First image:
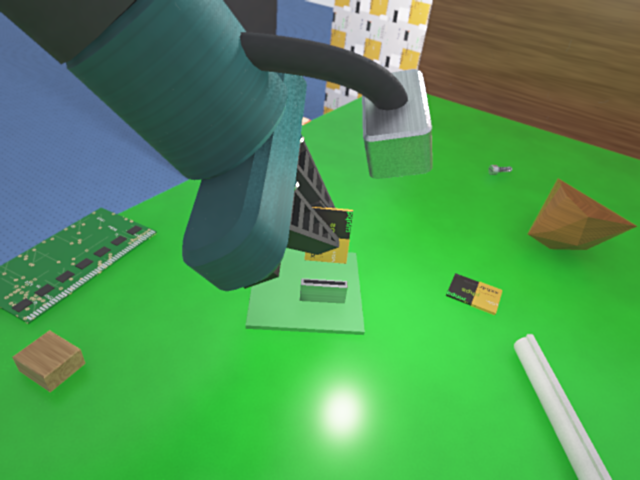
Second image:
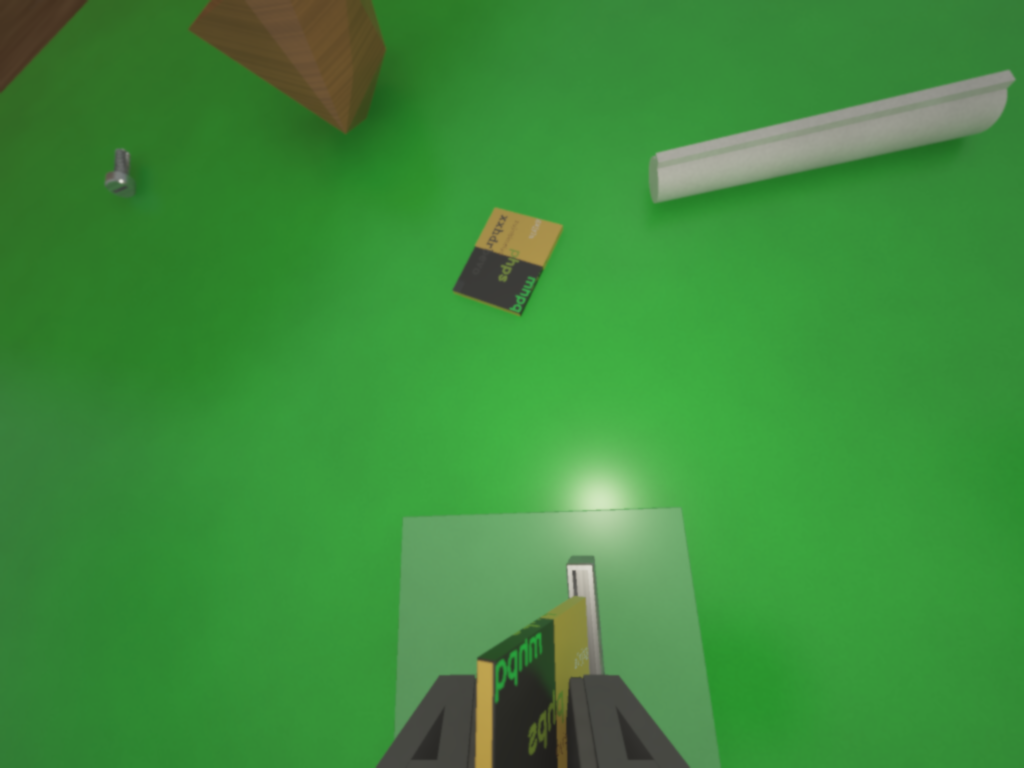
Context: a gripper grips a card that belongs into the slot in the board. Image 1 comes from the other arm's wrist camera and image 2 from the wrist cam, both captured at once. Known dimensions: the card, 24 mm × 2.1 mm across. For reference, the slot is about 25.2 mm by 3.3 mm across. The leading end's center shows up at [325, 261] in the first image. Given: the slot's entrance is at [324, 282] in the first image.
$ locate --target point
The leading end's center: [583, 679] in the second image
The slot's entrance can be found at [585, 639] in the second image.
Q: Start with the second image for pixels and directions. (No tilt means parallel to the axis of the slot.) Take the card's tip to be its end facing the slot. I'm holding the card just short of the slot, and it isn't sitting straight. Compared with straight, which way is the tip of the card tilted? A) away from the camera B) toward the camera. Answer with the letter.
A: B
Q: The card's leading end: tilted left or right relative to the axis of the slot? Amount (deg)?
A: Right, 14°
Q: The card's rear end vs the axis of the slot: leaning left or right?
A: Left
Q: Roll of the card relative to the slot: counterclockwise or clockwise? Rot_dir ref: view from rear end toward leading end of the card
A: Clockwise
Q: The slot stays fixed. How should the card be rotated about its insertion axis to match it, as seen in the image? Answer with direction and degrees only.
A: counterclockwise 2 degrees
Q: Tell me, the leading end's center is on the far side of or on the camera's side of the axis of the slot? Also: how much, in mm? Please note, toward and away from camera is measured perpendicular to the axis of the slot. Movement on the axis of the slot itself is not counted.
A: Far side, 1.0 mm
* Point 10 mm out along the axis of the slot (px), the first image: [326, 269]
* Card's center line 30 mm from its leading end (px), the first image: [330, 212]
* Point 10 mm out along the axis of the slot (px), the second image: [583, 656]
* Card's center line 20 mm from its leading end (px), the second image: [534, 743]
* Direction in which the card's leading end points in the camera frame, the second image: [0.44, 0.25, 0.86]
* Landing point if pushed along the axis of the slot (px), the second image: [586, 645]
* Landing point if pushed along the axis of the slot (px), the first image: [322, 282]
